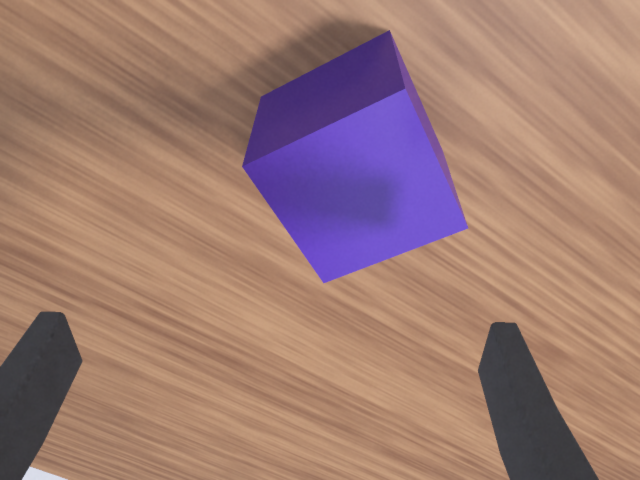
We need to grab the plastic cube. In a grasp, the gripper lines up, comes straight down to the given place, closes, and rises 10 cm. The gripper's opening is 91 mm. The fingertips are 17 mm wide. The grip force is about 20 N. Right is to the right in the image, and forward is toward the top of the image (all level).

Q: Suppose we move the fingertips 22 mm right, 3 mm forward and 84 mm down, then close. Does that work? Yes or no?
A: Yes

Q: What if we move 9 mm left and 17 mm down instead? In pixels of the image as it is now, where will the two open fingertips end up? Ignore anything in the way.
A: (65, 286) and (433, 295)

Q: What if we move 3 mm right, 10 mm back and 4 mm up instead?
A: (93, 382) and (493, 392)

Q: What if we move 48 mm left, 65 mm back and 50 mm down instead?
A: (46, 354) and (291, 360)

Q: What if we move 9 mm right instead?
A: (115, 339) and (526, 349)
